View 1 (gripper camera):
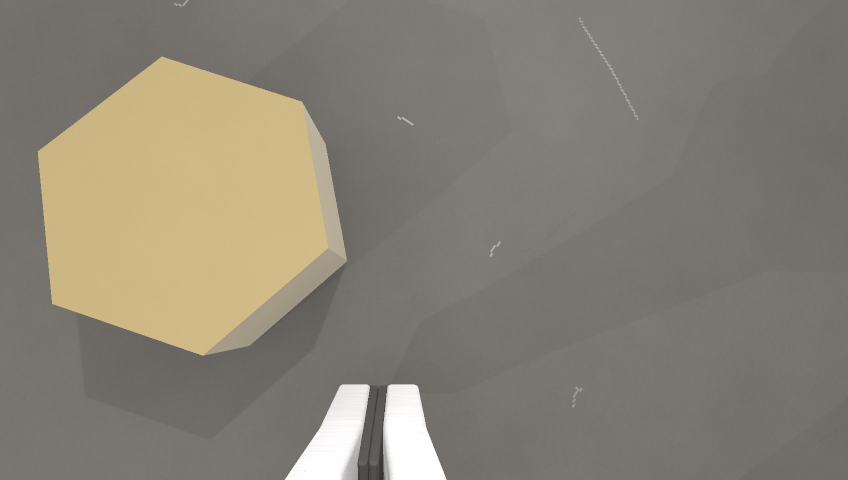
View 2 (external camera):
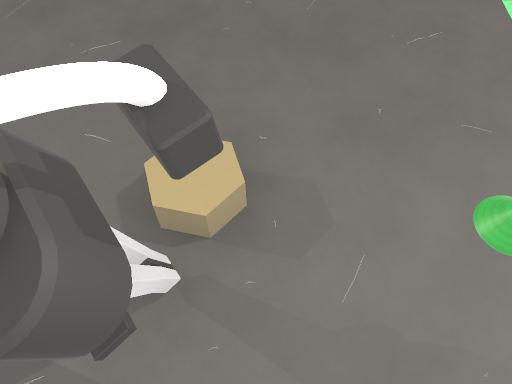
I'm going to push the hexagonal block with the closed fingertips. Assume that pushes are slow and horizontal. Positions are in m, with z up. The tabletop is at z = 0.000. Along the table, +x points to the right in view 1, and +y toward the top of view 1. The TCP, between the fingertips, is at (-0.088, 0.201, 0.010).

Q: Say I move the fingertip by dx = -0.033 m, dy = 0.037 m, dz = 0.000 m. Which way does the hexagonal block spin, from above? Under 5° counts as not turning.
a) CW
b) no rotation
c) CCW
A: b
